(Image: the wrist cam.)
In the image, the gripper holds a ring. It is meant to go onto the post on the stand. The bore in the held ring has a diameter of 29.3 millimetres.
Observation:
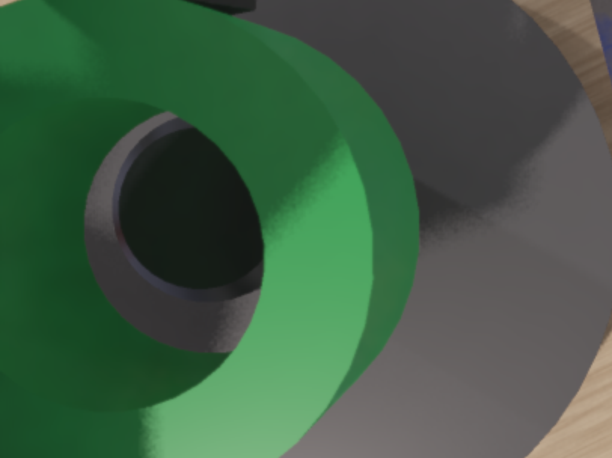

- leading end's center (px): [209, 229]
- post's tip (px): [199, 208]
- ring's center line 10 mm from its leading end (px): [162, 241]
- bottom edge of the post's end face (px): [211, 288]
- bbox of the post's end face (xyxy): [119, 128, 280, 288]
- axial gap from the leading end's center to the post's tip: 5 mm
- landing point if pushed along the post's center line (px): [229, 226]
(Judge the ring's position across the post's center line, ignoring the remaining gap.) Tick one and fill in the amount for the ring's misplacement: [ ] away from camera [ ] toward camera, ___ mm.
Toward camera, 3 mm
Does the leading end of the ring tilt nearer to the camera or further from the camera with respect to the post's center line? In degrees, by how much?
0.4° nearer
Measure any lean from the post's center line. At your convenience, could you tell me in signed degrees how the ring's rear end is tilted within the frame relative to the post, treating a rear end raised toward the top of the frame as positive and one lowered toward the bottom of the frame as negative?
-2.2°
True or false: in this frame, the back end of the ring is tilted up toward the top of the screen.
False
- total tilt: 2.3°
